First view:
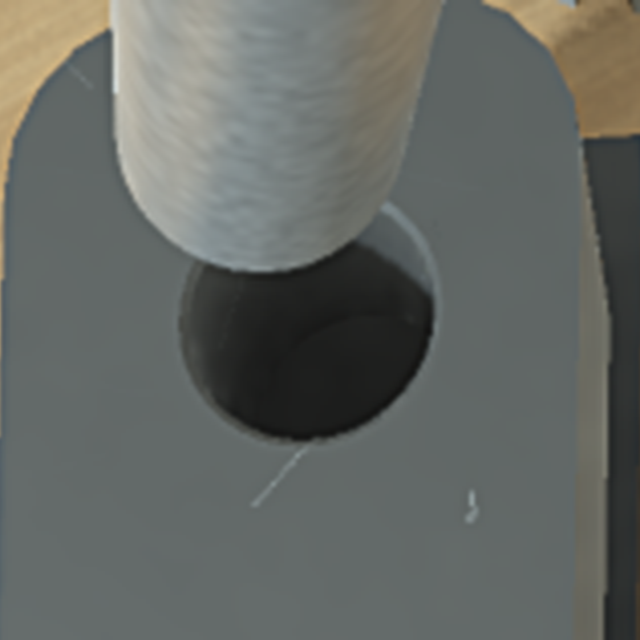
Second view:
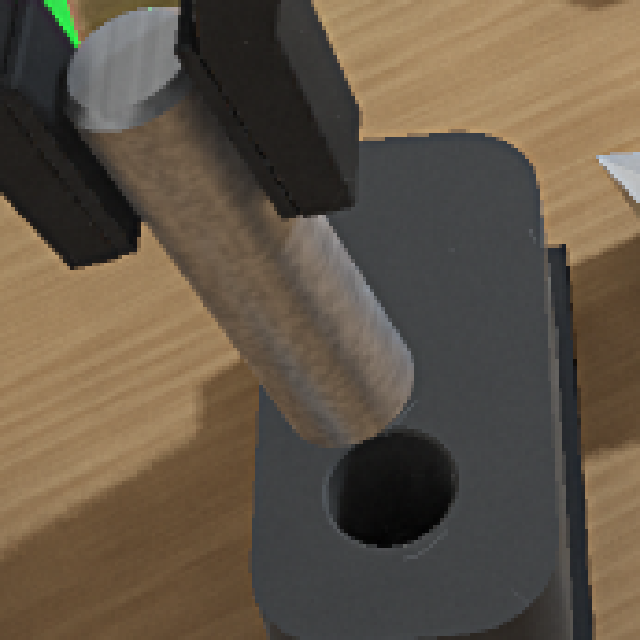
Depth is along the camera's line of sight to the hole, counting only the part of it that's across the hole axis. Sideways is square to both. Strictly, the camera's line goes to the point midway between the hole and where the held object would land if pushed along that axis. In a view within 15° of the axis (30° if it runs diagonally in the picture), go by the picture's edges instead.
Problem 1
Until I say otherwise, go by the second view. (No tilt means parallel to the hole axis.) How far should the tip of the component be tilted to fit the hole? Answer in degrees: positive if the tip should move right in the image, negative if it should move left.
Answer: -13°
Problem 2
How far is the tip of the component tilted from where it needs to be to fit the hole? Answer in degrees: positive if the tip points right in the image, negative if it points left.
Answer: +13°
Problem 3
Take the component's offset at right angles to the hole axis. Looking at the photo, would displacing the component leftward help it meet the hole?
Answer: No
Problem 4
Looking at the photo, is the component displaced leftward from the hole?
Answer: Yes
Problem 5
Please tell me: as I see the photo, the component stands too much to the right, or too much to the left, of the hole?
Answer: Too much to the left
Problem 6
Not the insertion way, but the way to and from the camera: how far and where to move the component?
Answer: 1.5 mm farther from the camera
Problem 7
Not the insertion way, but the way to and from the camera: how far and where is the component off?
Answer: 1.5 mm too close to the camera
